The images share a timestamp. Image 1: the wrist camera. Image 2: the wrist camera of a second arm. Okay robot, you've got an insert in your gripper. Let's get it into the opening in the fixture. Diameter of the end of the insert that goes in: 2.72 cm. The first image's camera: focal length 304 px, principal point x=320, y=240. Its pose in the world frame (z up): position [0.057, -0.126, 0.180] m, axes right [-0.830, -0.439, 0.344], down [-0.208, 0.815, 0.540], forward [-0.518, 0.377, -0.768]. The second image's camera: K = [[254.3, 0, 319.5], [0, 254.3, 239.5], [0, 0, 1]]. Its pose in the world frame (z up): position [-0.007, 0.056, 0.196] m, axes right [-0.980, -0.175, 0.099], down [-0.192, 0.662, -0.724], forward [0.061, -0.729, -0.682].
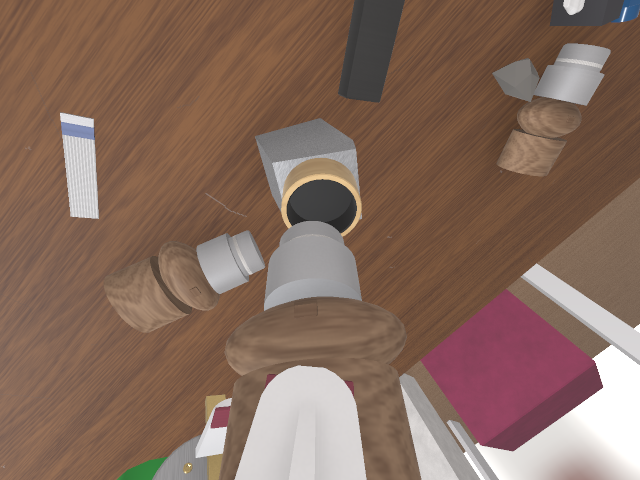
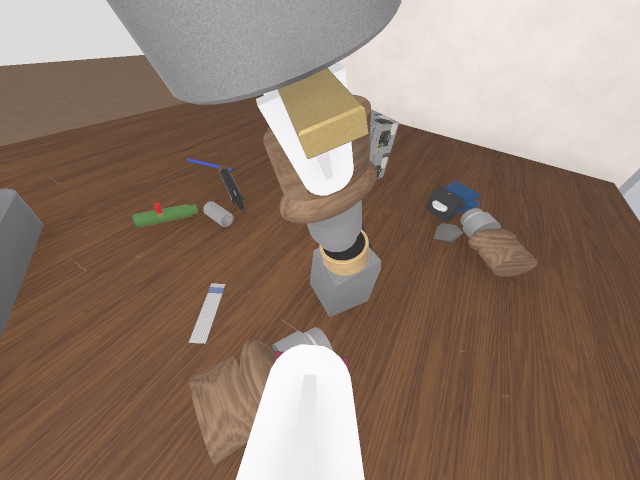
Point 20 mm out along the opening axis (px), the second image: x=340, y=225
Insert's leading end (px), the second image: x=337, y=235
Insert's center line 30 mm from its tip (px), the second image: x=332, y=207
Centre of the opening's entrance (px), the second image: x=343, y=242
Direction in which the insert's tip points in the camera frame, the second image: [0.15, 0.54, 0.83]
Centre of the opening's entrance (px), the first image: x=321, y=211
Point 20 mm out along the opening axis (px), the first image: x=323, y=238
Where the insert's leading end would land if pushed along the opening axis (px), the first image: x=311, y=221
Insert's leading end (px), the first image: x=311, y=244
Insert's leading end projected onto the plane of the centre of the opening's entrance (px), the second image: x=340, y=250
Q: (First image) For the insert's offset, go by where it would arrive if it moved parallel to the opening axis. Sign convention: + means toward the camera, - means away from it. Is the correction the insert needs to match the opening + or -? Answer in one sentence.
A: The correction is +.
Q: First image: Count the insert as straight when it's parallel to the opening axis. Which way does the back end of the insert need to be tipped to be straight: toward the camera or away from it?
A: The back end needs to be tipped toward the camera.
